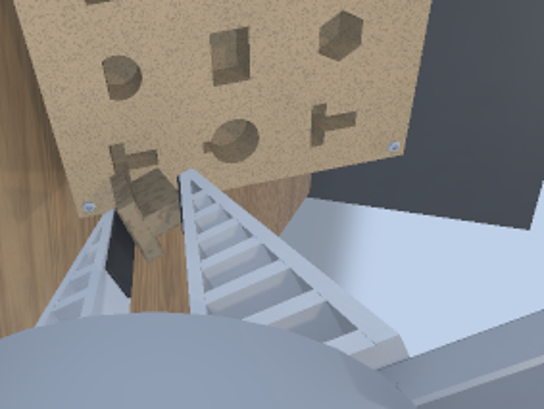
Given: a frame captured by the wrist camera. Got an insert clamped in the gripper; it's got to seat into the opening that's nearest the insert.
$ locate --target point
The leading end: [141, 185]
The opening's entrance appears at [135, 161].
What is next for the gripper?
Swing the insert's tail end 3.8° to the left and 19.5° away from the viewer, pivoting on its leading end. Twist it 16.8° clockwise, as seen from its tail end. Shift the insert 5 mm toward the viewer. Then guide it straight in.
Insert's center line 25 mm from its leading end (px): [149, 200]
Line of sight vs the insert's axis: 13.6°
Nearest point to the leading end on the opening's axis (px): [137, 175]
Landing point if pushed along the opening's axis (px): [138, 171]
